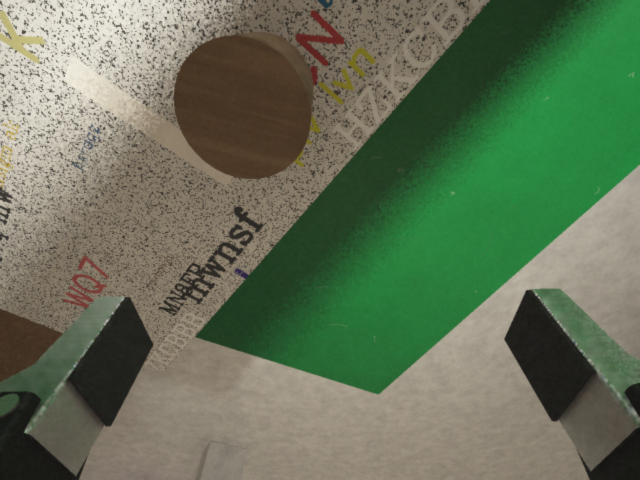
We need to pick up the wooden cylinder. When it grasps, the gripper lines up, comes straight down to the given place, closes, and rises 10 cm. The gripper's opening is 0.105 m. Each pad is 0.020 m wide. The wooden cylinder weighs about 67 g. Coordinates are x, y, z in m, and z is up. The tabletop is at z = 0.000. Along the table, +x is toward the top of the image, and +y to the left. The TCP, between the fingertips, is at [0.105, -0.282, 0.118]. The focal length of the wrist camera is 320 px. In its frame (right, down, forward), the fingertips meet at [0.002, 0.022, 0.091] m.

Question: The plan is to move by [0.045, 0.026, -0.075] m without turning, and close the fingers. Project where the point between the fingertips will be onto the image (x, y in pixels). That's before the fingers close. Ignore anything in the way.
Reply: [260, 96]

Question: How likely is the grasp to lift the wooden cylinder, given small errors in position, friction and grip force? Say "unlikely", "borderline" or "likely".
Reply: likely

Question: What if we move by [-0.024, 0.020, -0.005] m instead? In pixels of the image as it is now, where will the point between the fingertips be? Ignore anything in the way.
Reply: [265, 355]

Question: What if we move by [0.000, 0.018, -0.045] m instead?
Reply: [279, 233]

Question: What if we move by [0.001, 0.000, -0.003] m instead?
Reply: [326, 308]

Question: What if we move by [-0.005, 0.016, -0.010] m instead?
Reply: [274, 305]

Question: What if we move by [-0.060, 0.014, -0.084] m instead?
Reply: [300, 281]

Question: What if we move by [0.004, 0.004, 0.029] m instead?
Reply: [309, 413]

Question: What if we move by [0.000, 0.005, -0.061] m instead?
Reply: [313, 212]

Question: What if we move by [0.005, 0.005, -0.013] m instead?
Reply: [311, 275]
